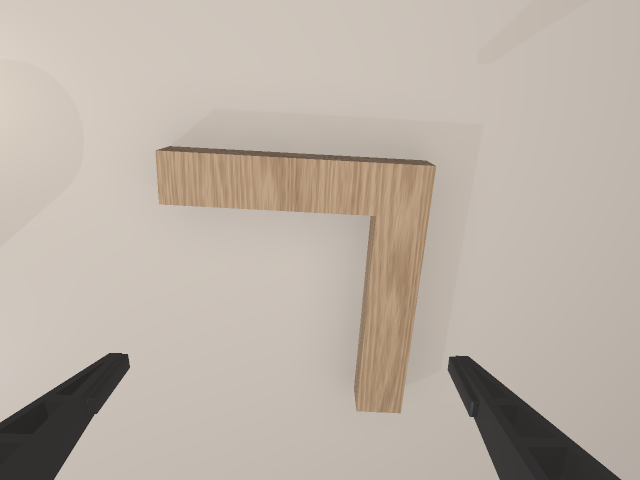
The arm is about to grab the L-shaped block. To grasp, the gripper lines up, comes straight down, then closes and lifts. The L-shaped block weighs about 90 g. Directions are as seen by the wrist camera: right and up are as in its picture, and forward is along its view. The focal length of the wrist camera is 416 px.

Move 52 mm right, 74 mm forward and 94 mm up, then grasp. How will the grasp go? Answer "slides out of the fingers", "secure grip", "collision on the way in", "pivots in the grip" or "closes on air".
closes on air

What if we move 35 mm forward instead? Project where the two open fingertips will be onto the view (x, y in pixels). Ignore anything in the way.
(167, 336) and (422, 338)

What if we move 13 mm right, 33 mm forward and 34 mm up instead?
(196, 256) and (454, 258)

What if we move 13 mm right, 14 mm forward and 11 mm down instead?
(181, 380) and (471, 382)

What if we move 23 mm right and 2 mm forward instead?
(197, 358) and (512, 361)

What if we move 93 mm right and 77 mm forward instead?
(373, 317) and (579, 319)

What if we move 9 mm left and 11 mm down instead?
(101, 392) and (420, 395)

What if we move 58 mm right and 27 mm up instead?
(301, 282) and (619, 284)
